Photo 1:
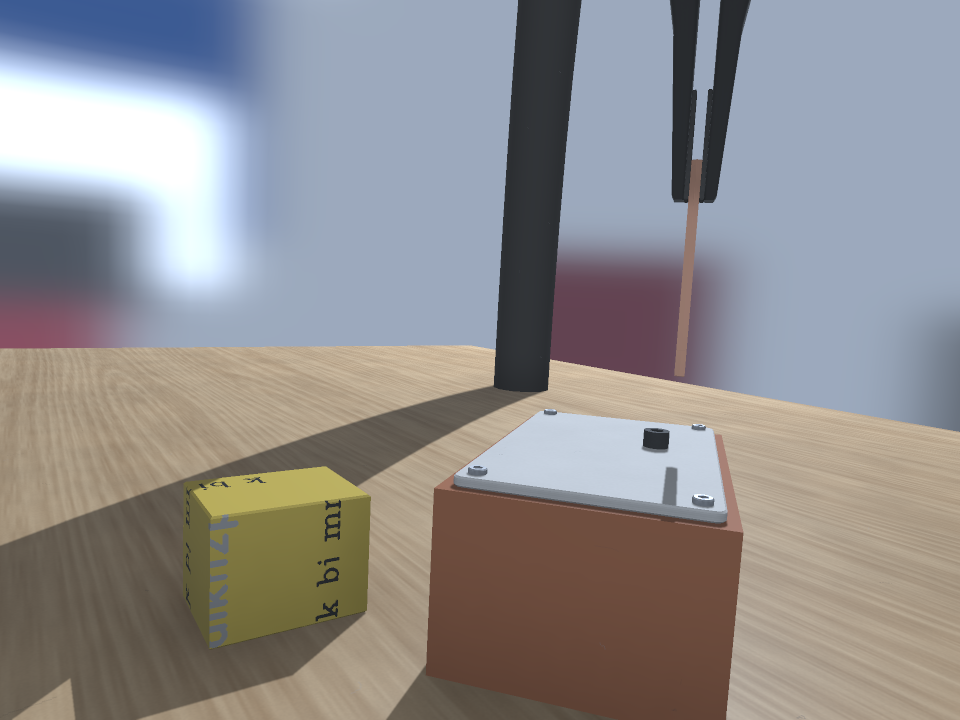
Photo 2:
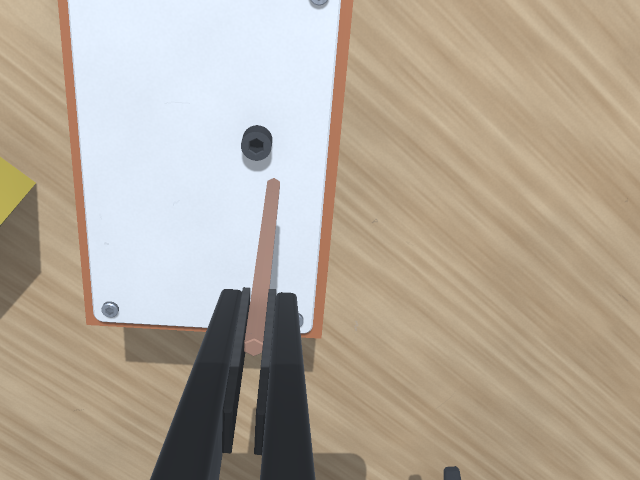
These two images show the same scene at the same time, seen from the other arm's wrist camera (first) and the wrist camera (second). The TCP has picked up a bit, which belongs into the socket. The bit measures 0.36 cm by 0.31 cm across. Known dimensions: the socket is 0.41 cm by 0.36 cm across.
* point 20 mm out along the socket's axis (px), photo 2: (250, 175)
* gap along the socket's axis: 18.5 mm
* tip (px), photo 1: (679, 376)
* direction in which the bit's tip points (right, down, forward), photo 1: [-0.05, 0.99, 0.11]
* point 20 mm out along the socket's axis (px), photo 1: (661, 369)
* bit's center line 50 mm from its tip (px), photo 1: (692, 215)
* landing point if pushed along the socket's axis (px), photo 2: (277, 156)
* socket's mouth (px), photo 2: (256, 146)
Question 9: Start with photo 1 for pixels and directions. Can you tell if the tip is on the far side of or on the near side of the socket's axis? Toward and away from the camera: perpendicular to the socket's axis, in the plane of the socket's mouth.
near side
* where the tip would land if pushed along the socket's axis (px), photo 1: (674, 433)
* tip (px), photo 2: (273, 184)
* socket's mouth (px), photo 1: (656, 430)
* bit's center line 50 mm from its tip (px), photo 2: (260, 293)
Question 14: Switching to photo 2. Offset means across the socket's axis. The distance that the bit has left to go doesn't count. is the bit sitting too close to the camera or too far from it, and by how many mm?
too far from the camera, 1.8 mm
